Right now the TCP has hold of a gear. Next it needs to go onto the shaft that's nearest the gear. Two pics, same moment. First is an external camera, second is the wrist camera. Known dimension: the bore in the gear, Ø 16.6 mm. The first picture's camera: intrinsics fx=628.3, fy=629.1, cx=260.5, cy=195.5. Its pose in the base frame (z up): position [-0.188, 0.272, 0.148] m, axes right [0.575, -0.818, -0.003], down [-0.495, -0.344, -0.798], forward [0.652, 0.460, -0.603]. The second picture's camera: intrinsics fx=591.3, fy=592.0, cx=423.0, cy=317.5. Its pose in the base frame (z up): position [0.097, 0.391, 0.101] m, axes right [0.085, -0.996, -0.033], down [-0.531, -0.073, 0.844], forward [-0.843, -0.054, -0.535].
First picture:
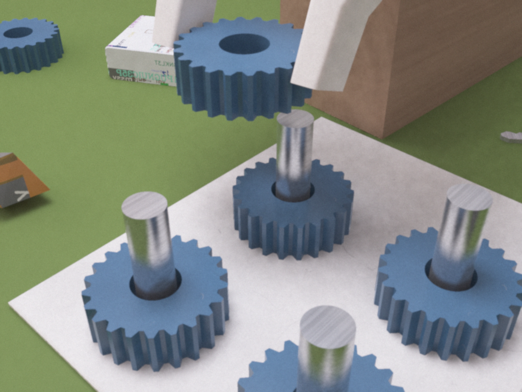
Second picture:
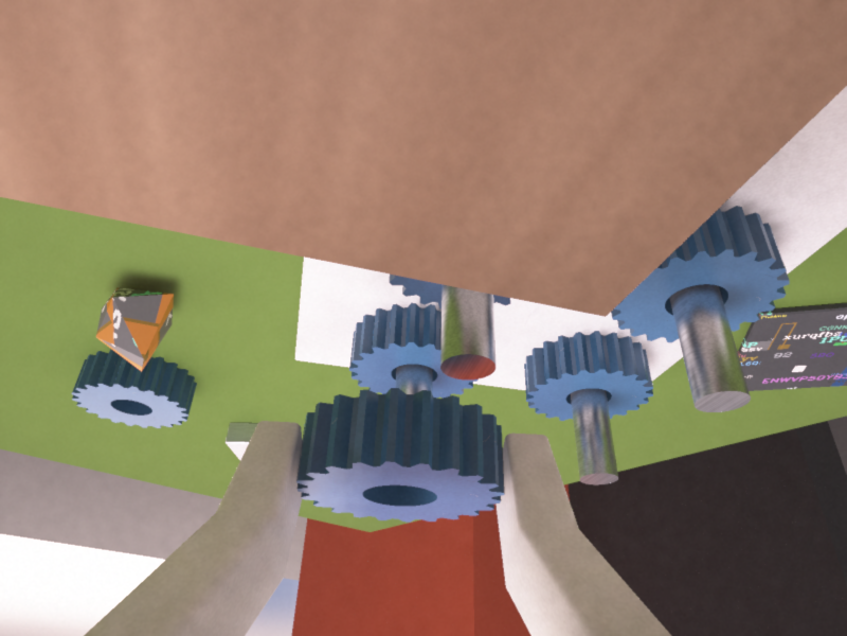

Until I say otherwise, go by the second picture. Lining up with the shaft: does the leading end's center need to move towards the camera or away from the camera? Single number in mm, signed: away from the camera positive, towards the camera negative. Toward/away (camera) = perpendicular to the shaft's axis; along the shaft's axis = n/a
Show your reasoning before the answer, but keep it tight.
The second picture: leading end at (403, 430), shaft at (468, 367)
The first picture: leading end at (245, 86), shaft at (295, 118)
Let g be the gap along the axis, d the offset away from the second picture's camera, and s the offset to the right in the second picture
s ≈ -14.9 mm
In the second picture it looks 14.8 mm out along the axis: 0.89 g + 0.46 d + 0.03 s = 14.8
In the first picture it looks 10.2 mm out along the axis: 0.87 g - 0.45 d - 0.22 s = 10.2
Solving: g = 12.5 mm, d = 8.9 mm
Answer: -8.9
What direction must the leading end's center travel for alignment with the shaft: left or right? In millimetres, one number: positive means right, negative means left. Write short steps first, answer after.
Leading end at (403, 430), shaft at (468, 367)
Gap along the axis ≈ 12.5 mm
Pushed straight on, it lands at (406, 382)
Its miss has a component of 61.8 px left
Scale that way ≈ 4.16 px/mm
Offset = 61.8 / 4.16 = 14.9 mm
Answer: 14.9
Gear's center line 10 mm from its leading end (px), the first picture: (244, 59)
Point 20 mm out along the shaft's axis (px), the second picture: (468, 450)
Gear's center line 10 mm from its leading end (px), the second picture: (401, 472)
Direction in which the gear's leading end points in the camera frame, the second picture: [0.03, -0.84, 0.53]
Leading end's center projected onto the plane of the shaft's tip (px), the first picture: (246, 119)
